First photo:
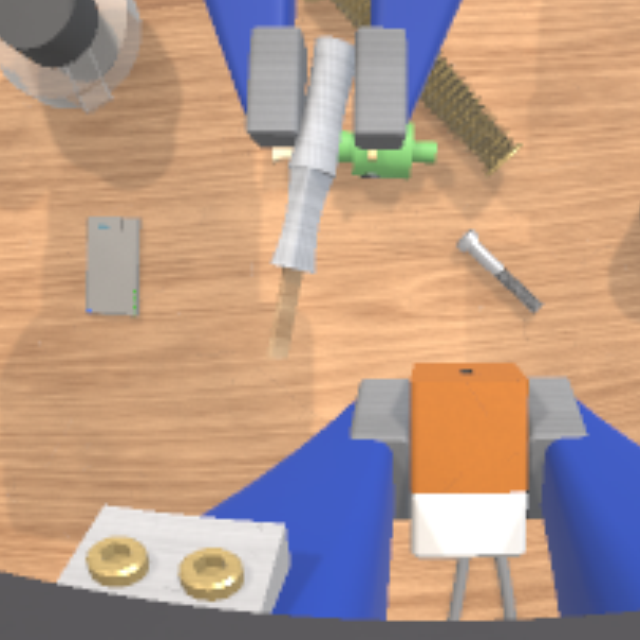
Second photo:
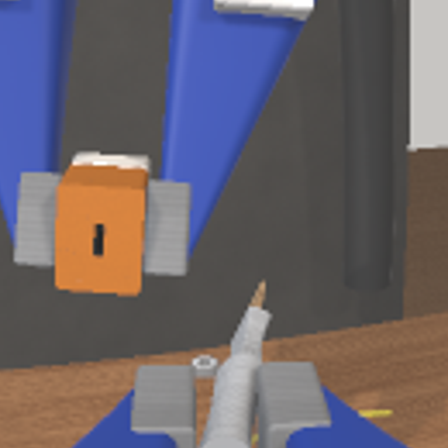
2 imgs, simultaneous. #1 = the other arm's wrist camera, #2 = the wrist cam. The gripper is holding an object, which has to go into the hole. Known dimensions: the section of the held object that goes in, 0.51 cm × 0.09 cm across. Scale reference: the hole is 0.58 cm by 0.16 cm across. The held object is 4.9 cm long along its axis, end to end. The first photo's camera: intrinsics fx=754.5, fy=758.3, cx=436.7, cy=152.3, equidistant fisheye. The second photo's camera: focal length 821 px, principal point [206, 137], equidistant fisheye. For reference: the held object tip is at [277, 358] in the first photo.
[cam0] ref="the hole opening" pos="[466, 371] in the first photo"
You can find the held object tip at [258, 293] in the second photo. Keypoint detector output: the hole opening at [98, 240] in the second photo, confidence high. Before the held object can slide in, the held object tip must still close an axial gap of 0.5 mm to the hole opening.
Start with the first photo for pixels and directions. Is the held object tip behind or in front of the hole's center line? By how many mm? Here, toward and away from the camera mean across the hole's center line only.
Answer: 10 mm behind

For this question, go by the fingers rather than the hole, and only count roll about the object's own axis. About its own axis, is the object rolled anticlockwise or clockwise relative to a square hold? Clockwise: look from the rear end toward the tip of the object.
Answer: Clockwise

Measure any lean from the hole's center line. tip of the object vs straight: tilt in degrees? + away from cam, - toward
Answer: -3°

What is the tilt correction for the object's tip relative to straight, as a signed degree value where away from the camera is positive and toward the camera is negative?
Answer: +3°

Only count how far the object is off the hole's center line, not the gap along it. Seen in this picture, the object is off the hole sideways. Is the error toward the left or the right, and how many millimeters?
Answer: Toward the left, 27 mm

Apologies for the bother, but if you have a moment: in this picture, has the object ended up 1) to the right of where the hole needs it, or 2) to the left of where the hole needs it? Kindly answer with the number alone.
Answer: 2

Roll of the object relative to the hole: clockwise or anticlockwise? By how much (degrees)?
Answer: Can't tell exactly from this view: probably between 29° clockwise and 1° anticlockwise. A closer look or another angle would help.
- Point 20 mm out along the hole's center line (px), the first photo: [466, 226]
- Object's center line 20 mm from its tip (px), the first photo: [301, 227]
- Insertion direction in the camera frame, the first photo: [0.00, 0.99, -0.15]
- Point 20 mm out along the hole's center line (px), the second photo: [85, 284]
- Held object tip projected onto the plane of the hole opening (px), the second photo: [258, 292]
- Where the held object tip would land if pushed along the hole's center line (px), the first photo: [277, 361]

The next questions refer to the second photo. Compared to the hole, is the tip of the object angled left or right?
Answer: Right.

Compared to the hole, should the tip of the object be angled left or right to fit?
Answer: Left.

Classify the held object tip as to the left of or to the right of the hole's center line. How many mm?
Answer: 28 mm right

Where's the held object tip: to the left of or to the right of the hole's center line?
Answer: Right
